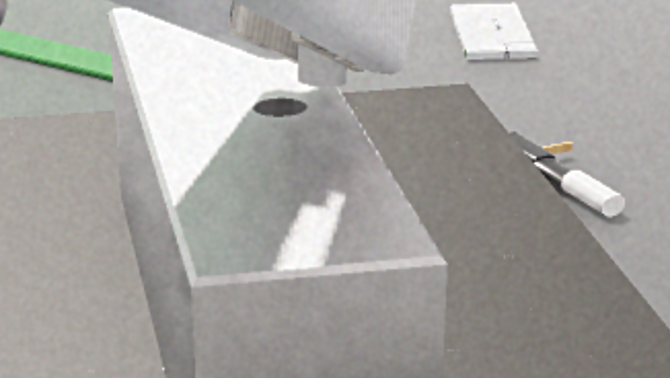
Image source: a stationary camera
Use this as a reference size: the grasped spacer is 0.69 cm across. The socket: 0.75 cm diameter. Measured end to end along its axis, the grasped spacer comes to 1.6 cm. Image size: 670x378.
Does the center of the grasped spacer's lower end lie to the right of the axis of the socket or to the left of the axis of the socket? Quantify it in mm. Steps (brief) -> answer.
Tip at [321, 80], socket at [279, 107]
Gap along the axis ≈ 1.6 mm
Pushed straight in, it lands at [321, 91]
Its miss has a component of 41.5 px to the right
Scale that way ≈ 7.22 px/mm
Offset = 41.5 / 7.22 = 5.7 mm
Final answer: right, 5.7 mm

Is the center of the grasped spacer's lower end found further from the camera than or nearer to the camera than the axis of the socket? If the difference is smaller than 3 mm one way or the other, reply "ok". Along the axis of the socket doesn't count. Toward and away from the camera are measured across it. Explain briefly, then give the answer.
Tip at [321, 80], socket at [279, 107]
Gap along the axis ≈ 1.6 mm
Pushed straight in, it lands at [321, 91]
Its miss has a component of 15.0 px further from the camera
Scale that way ≈ 2.43 px/mm
Offset = 15.0 / 2.43 = 6.2 mm
Final answer: further

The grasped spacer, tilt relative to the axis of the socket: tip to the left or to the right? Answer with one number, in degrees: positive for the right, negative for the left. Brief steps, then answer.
Tip at [321, 80]
10 mm back along its center line: [325, 7]
If it were straight, that would be at [321, 8]
The difference has a component of 4.8 px to the right
At about 7.34 px/mm, that's 4.8 / 7.34 = 0.7 mm
Its upper end leans asin(0.7 / 10) = 4° that way, so its tip points to the left
Final answer: -4
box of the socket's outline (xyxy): [252, 98, 307, 116]
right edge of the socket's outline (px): [307, 106]
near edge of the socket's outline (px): [279, 116]
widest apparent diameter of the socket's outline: 55 px
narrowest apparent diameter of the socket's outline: 19 px
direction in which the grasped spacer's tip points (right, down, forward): [-0.05, 0.85, 0.52]
